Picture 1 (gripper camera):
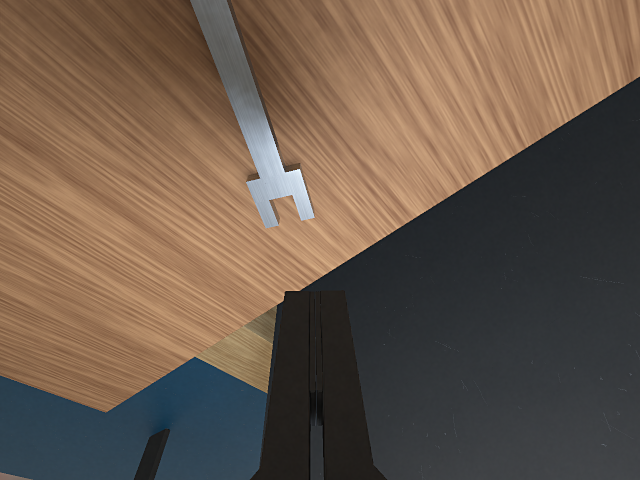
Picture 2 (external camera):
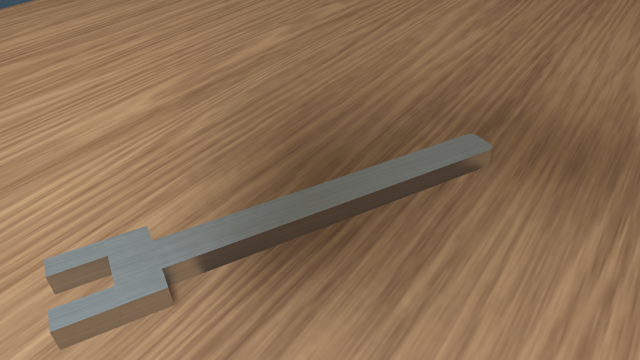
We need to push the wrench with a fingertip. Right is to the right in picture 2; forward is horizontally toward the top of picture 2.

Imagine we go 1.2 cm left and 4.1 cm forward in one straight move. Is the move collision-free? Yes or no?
Yes
